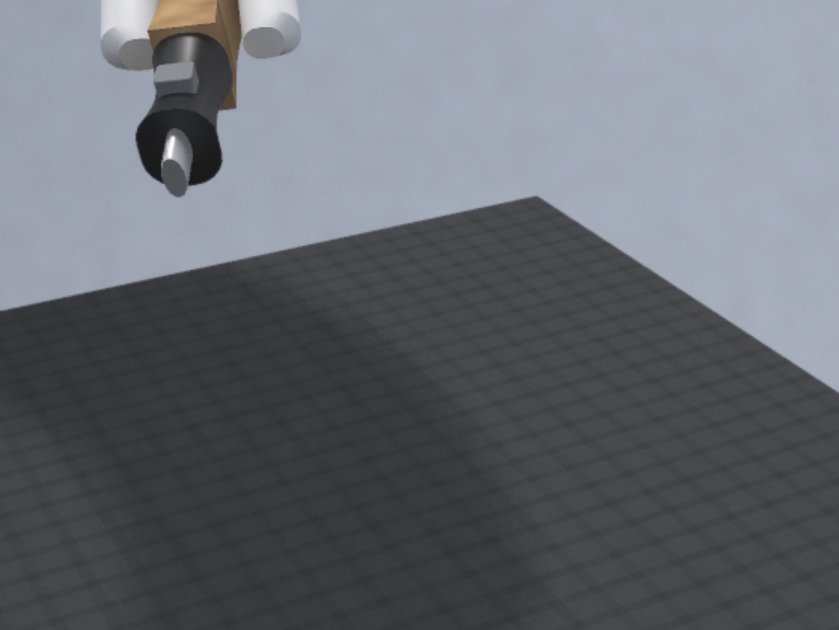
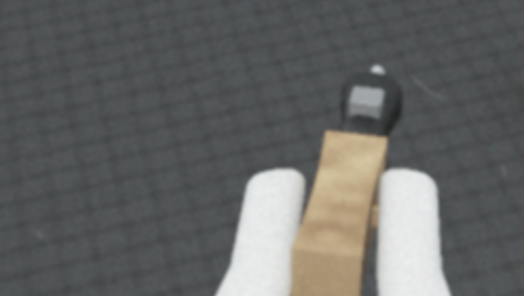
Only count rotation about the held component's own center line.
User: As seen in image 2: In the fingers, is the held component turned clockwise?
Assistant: Yes

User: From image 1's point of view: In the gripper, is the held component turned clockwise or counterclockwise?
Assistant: Counterclockwise
